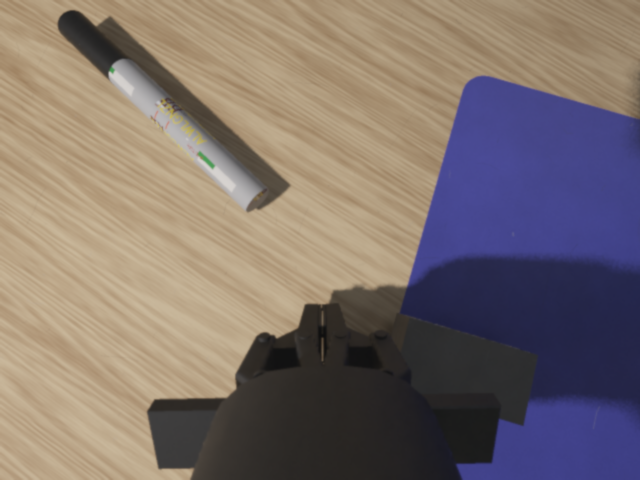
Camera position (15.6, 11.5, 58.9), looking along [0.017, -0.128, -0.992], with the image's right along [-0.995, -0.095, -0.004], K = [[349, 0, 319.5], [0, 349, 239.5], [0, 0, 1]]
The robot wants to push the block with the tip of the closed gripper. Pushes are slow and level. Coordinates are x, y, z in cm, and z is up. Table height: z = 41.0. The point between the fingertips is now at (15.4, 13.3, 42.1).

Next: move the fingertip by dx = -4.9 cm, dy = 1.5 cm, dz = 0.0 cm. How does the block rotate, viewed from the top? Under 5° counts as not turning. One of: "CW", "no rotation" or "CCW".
CCW

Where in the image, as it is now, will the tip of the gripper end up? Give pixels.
(425, 366)

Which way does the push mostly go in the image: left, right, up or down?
right

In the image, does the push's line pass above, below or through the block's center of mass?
Below it
